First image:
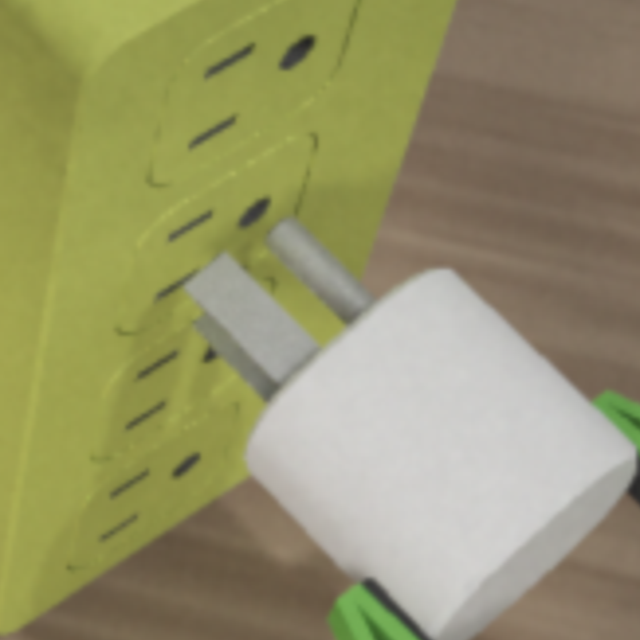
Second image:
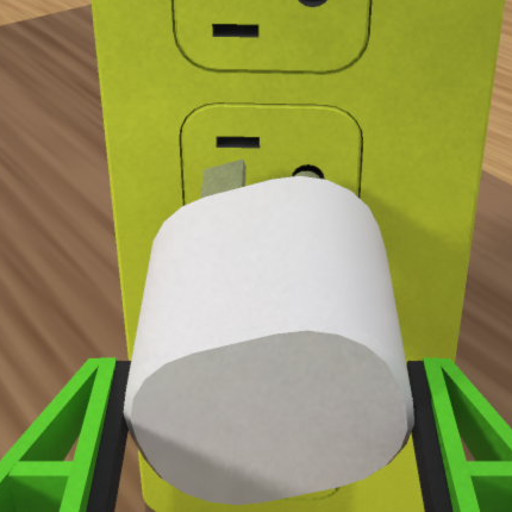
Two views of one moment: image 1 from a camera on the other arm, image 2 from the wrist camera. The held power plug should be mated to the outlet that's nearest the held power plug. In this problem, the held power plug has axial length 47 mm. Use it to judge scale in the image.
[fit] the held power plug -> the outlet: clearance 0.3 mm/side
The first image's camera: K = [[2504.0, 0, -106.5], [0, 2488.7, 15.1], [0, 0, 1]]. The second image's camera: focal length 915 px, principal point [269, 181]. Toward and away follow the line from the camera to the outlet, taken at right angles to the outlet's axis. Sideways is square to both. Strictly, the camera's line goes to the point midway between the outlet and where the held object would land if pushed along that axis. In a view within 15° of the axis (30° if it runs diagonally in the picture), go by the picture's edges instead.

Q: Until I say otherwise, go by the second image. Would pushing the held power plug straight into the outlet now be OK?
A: No. Swing the held power plug's tail end 2.5 degrees left, pivoting on its tip. Turn it 17.2 degrees clockwise, as seen from its tail end. Then push it straight in.
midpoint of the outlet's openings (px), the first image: [216, 235]
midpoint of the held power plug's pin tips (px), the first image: [239, 260]
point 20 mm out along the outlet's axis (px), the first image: [330, 356]
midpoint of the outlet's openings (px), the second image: [270, 178]
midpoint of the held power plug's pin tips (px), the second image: [269, 192]
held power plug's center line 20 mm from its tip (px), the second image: [269, 272]
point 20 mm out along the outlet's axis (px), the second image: [264, 251]
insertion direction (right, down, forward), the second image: [0.04, -0.51, 0.86]
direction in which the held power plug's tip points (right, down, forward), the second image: [0.00, -0.54, 0.84]
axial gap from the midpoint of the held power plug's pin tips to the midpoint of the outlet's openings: 4.2 mm
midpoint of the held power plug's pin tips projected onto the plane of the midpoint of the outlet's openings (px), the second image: [270, 178]
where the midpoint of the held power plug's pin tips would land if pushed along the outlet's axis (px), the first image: [216, 235]
